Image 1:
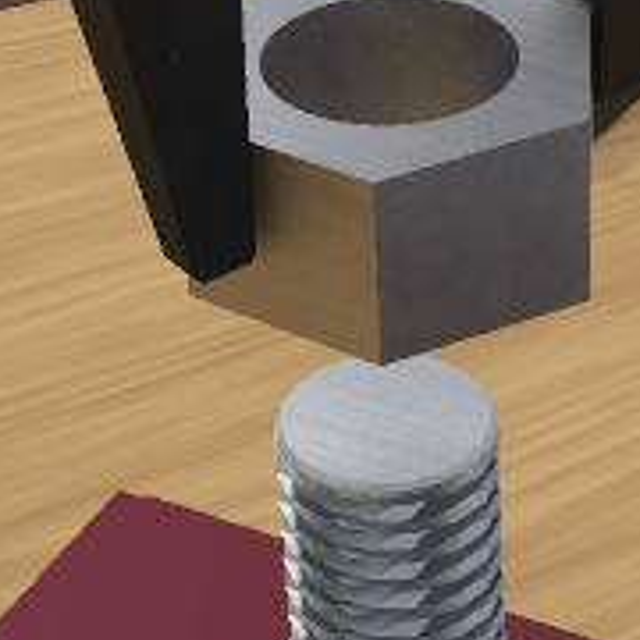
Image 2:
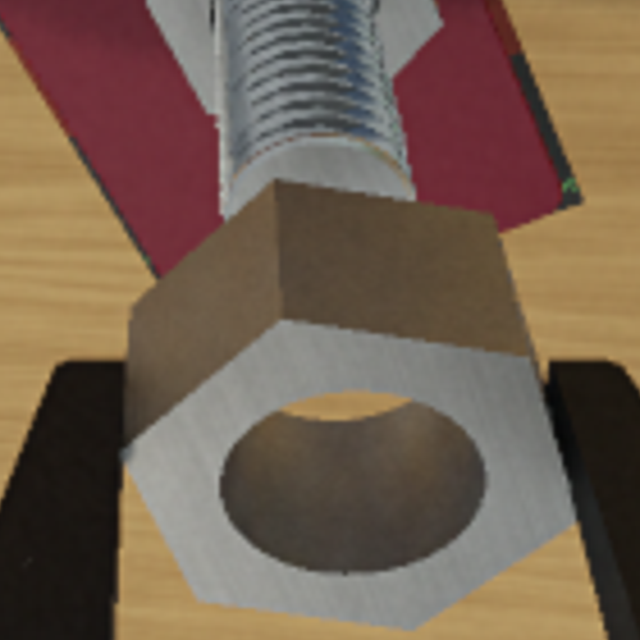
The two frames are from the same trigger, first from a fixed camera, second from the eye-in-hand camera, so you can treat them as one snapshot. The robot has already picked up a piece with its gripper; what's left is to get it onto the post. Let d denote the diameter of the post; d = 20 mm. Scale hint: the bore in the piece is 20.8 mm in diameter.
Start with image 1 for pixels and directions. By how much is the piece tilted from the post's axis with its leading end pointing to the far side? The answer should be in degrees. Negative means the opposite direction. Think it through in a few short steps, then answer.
If it were straight, the piece would be seen about 56° from end-on
It's seen about 56° from end-on
Its rear end leans 56 - 56 = 0°
Final answer: 0
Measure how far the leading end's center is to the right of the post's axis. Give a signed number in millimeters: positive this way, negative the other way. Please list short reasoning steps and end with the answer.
Leading end at [395, 235], post at [385, 416]
Gap along the axis ≈ 20.2 mm
Pushed straight on, it lands at [406, 431]
Its miss has a component of 19.9 px right
Scale that way ≈ 11.6 px/mm
Offset = 19.9 / 11.6 = 1.7 mm
Final answer: 1.7
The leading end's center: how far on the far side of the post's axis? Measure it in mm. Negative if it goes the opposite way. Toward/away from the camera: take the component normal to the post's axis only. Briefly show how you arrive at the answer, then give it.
Image 1: leading end at [395, 235], post at [385, 416]
Image 2: leading end at [337, 335], post at [319, 216]
Let g be the gap along the axis, d the offset away from image 1's camera, and s the offset to the right in image 1
s ≈ 1.7 mm
In image 1 it looks 14.6 mm out along the axis: 0.79 g + 0.61 d = 14.6
In image 2 it looks 0.3 mm across the axis (right is positive): -0.69 d - 0.73 s = 0.3
Solving: g = 20.2 mm, d = -2.2 mm
Final answer: -2.2
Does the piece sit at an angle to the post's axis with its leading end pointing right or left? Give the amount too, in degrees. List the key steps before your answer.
Leading end at [395, 235]
10 mm back along its center line: [391, 132]
If it were straight, that would be at [390, 133]
The difference has a component of 1.8 px right
At about 12.37 px/mm, that's 1.8 / 12.37 = 0.1 mm
Its rear end leans asin(0.1 / 10) = 1° that way, so its leading end points left
Final answer: 1 deg left
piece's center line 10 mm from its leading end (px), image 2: [345, 420]
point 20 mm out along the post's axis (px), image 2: [337, 357]
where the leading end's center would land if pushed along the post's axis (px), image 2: [319, 194]
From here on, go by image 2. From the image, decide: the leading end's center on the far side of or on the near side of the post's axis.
near side
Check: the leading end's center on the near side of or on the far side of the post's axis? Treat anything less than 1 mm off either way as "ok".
near side
